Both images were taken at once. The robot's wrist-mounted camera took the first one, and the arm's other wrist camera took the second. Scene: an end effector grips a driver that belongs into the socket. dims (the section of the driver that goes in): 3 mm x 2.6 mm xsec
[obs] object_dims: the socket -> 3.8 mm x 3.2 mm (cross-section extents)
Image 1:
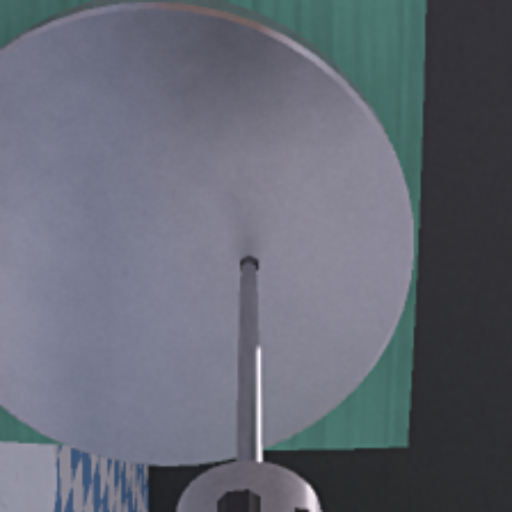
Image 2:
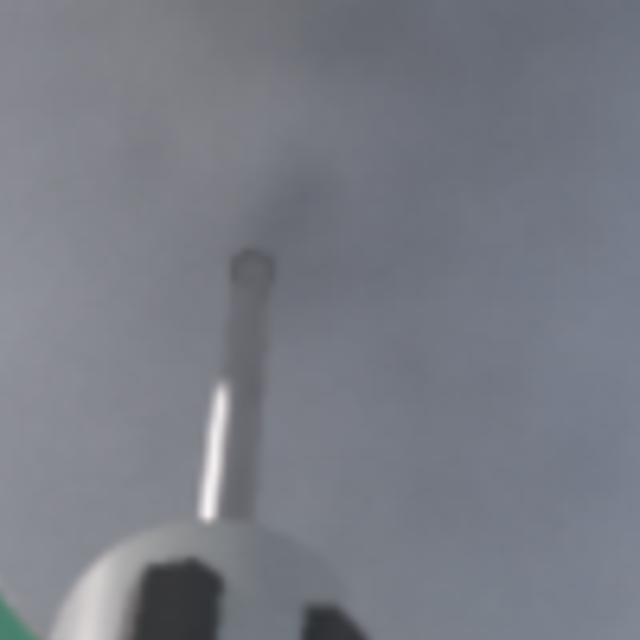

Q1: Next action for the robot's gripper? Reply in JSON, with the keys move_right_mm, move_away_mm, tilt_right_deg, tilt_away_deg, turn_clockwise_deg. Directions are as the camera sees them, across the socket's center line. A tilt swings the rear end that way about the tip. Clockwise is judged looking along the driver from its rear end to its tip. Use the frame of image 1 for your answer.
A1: {"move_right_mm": 0.1, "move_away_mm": -0.3, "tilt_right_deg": 0, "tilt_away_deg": 0, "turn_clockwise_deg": 0}
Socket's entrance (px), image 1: (249, 265)
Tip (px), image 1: (248, 269)
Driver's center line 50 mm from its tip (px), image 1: (248, 418)
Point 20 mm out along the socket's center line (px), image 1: (249, 314)
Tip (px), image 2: (252, 272)
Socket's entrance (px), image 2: (251, 271)
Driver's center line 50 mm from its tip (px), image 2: (229, 508)
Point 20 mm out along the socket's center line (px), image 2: (244, 349)
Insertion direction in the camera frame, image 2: [0.02, -0.21, 0.98]
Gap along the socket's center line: 0.0013 m
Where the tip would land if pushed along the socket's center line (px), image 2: (252, 267)
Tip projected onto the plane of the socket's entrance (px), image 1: (248, 266)
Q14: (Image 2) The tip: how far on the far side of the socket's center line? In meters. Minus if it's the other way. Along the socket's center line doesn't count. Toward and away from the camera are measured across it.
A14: -0.0003
